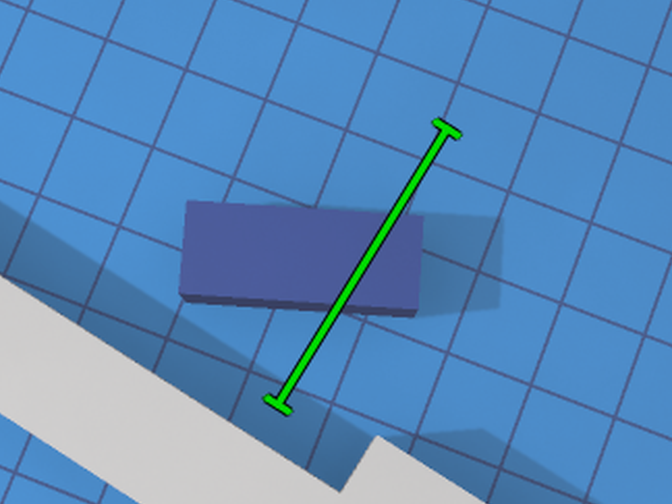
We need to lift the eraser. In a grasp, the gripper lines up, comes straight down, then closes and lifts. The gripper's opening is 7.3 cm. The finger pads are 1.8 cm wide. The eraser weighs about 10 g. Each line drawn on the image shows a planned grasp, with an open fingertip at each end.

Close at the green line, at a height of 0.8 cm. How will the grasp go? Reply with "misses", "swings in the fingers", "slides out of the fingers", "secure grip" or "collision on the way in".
secure grip
